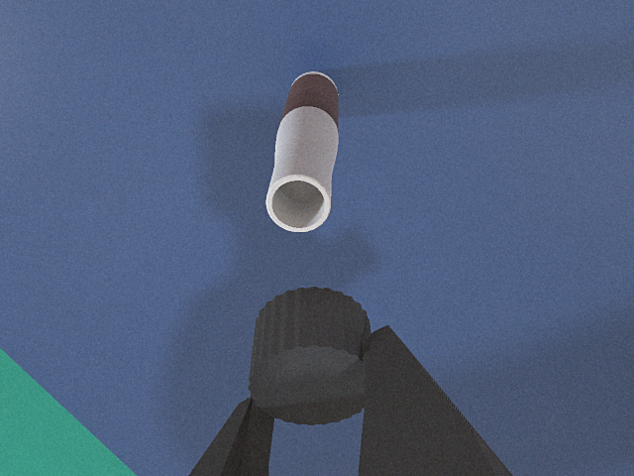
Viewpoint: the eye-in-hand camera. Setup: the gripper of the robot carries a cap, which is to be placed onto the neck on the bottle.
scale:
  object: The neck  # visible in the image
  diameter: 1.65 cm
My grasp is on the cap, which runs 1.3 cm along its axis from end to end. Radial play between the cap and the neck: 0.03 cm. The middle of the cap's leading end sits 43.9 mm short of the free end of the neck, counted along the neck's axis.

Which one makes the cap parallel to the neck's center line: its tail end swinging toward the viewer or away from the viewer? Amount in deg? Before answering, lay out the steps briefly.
Leading end at [312, 328]
10 mm back along its center line: [312, 373]
If it were straight, that would be at [310, 369]
The difference has a component of 4.6 px away from the viewer
At about 4.36 px/mm, that's 4.6 / 4.36 = 1.1 mm
Its tail end leans asin(1.1 / 10) = 6° that way, so its leading end points toward the viewer
Final answer: 6 deg toward

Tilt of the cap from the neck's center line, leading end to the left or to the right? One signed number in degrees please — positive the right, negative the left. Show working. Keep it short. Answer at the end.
Leading end at [312, 328]
10 mm back along its center line: [312, 373]
If it were straight, that would be at [310, 369]
The difference has a component of 3.3 px to the right
At about 6.03 px/mm, that's 3.3 / 6.03 = 0.5 mm
Its tail end leans asin(0.5 / 10) = 3° that way, so its leading end points to the left
Final answer: -3

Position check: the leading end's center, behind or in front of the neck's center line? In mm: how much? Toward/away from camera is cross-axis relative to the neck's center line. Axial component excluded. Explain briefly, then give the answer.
Leading end at [312, 328], neck at [298, 204]
Gap along the axis ≈ 43.9 mm
Pushed straight on, it lands at [319, 213]
Its miss has a component of 6.8 px away from the viewer
Scale that way ≈ 3.48 px/mm
Offset = 6.8 / 3.48 = 2.0 mm
Final answer: 2.0 mm behind
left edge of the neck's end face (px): [265, 201]
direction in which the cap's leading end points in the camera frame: [-0.02, -0.61, 0.80]
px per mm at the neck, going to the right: 4.0
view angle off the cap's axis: 47 deg
